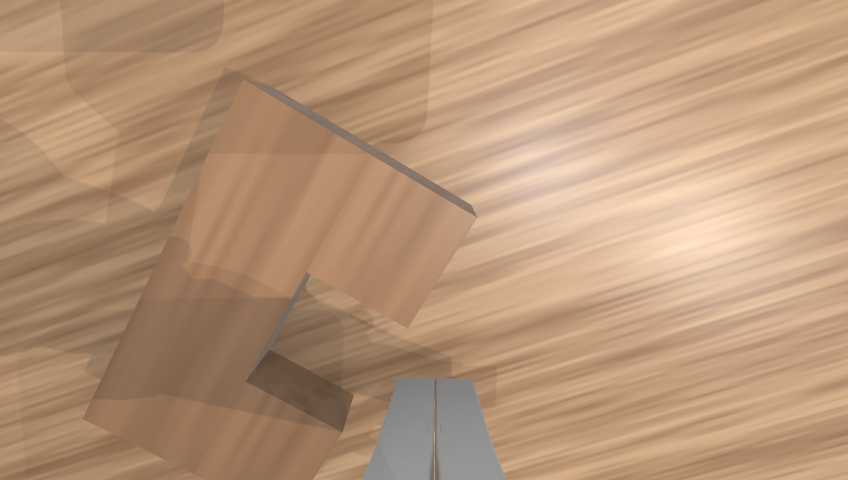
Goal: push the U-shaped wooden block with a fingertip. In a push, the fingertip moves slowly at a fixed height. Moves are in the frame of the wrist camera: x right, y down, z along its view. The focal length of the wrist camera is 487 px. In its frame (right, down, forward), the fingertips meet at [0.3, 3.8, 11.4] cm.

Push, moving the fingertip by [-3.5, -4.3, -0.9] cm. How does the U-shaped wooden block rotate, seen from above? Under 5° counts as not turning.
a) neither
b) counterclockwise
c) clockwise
b
